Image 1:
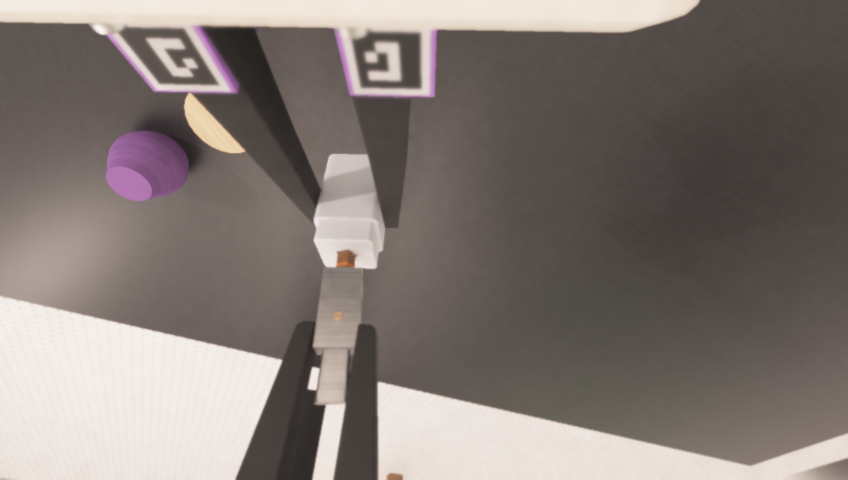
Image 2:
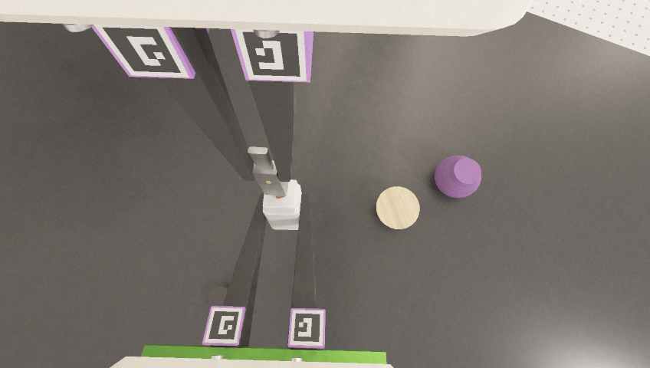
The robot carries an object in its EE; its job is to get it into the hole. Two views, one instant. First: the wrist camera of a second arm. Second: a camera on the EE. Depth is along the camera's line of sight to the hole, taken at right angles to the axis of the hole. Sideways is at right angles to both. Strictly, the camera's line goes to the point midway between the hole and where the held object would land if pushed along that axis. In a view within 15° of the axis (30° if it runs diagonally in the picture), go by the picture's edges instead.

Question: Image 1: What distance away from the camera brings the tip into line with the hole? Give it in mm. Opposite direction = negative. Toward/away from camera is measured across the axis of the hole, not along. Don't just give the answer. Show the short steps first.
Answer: Image 1: tip at (346, 254), hole at (346, 255)
Image 2: tip at (279, 194), hole at (280, 192)
Let g be the gap along the axis, d the offset away from image 1's camera, and s the offset to the right in image 1
s ≈ -0.3 mm
In image 1 it looks -0.2 mm out along the axis: 0.87 g + 0.5 d = -0.2
In image 2 it looks -0.5 mm across the axis (right is positive): 0.6 d - 0.8 s = -0.5
Solving: g = 0.5 mm, d = -1.2 mm
=> +1.2

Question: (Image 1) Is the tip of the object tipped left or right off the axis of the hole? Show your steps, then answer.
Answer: Tip at (346, 254)
30 mm back along its center line: (337, 342)
If it were straight, that would be at (331, 341)
The difference has a component of 6.1 px right
At about 3.46 px/mm, that's 6.1 / 3.46 = 1.8 mm
Its rear end leans asin(1.8 / 30) = 3° that way, so its tip points left
=> left

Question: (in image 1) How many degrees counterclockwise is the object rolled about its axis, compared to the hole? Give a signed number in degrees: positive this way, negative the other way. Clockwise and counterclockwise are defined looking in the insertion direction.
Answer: -5
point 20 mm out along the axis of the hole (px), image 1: (337, 310)
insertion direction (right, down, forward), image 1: [0.03, -0.84, 0.55]
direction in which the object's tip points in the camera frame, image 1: [-0.03, -0.84, 0.55]
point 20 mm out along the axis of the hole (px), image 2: (274, 177)
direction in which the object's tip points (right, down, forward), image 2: [0.07, 0.45, 0.89]
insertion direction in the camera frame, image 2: [0.01, 0.45, 0.89]
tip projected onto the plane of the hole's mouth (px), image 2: (279, 195)
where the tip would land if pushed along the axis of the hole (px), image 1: (346, 253)

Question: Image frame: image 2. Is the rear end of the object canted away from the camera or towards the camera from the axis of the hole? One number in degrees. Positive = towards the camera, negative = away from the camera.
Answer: -1
